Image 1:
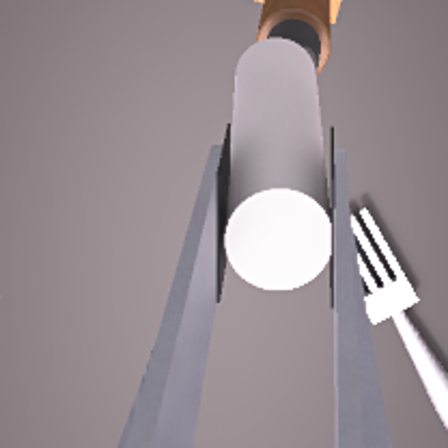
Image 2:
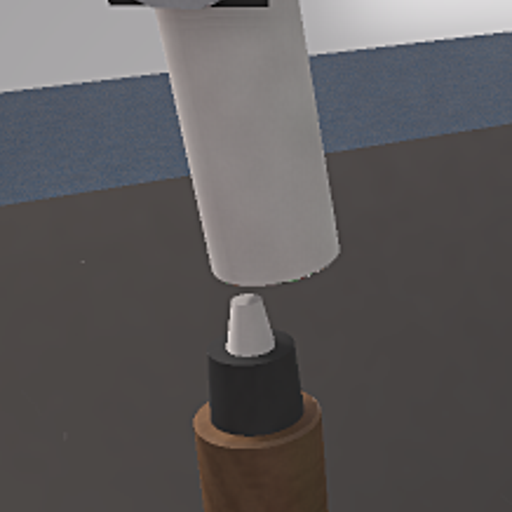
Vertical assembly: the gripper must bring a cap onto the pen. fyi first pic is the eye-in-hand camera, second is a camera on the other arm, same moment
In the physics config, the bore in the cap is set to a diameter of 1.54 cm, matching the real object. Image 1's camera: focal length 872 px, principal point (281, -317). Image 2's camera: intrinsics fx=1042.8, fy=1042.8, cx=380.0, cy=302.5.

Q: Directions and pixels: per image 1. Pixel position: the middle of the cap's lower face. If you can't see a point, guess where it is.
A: (275, 75)
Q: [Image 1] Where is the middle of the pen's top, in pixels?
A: (290, 81)
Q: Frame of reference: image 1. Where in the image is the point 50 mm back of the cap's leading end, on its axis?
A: (278, 234)
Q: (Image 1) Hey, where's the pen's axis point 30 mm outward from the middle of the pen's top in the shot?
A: (283, 152)
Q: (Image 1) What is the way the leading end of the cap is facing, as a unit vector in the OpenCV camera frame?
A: [-0.02, -0.10, 1.00]
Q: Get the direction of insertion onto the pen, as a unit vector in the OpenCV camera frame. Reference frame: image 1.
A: [0.05, -0.02, 1.00]
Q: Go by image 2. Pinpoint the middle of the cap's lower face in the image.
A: (276, 260)
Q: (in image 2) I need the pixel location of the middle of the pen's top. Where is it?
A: (246, 299)
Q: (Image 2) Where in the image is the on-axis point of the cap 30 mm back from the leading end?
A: (236, 52)
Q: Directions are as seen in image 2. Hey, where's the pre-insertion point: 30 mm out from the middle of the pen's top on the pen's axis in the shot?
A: (226, 92)
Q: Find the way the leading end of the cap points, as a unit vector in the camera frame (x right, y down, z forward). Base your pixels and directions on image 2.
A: [0.13, 0.90, 0.42]
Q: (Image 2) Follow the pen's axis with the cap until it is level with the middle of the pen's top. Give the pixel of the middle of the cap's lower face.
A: (279, 294)
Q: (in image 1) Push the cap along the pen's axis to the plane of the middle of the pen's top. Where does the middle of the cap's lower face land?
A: (277, 65)
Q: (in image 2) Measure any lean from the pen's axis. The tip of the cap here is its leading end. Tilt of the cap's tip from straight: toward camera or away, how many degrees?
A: Away, 2°
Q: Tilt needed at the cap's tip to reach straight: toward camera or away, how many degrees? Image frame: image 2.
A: Toward, 2°
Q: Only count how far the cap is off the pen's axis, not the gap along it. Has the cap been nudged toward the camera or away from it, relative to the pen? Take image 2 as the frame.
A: Away from it
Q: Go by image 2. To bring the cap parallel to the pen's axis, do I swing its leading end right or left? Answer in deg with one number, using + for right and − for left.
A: -6
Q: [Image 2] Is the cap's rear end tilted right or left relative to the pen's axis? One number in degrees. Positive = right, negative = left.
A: -6
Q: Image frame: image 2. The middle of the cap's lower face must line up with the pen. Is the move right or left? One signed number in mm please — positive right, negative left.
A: -4.8
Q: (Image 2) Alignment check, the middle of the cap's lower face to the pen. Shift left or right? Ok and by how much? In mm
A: Left, 4.8 mm
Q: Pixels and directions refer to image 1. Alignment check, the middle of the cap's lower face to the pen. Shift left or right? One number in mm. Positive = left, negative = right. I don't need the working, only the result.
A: -3.5
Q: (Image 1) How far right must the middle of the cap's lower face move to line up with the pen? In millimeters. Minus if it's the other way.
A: 3.5
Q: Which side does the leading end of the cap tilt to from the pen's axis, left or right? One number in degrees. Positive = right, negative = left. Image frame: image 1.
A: -5
